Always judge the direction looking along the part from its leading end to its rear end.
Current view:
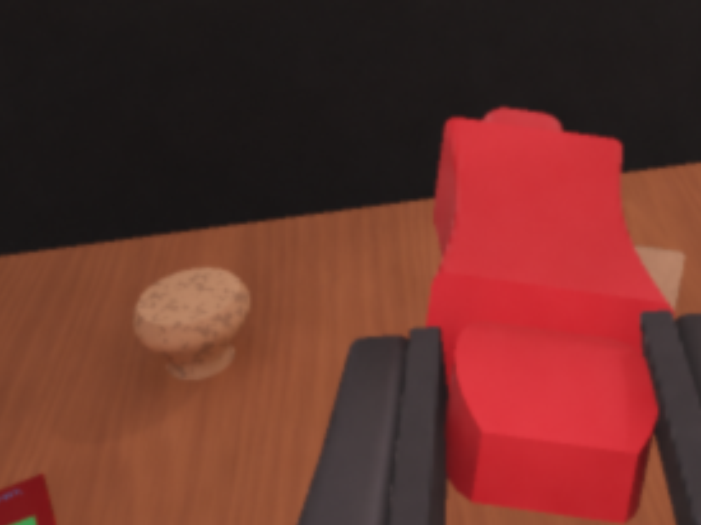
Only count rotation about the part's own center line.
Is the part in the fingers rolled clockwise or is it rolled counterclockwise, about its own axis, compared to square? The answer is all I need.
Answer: Counterclockwise
